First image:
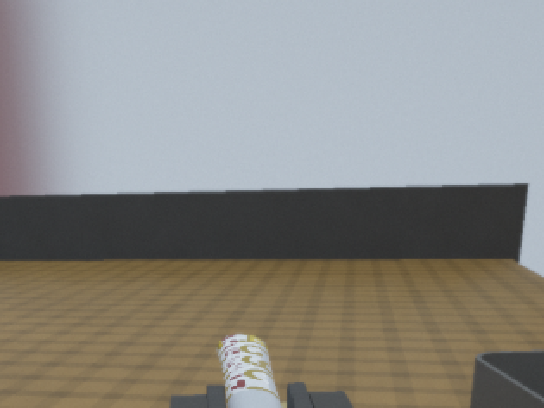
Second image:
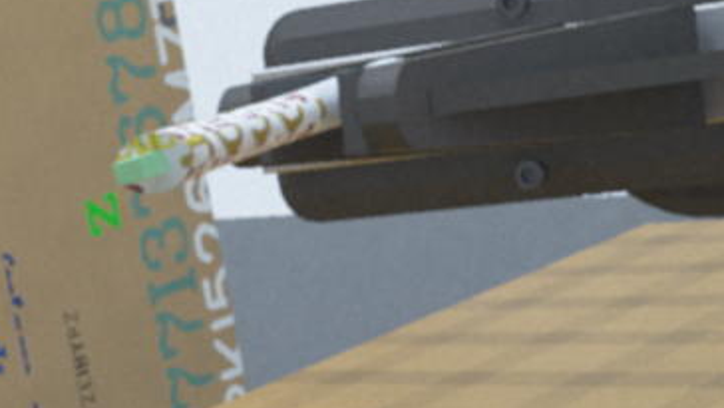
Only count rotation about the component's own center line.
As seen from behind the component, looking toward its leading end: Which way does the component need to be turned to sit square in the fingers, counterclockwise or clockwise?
Counterclockwise
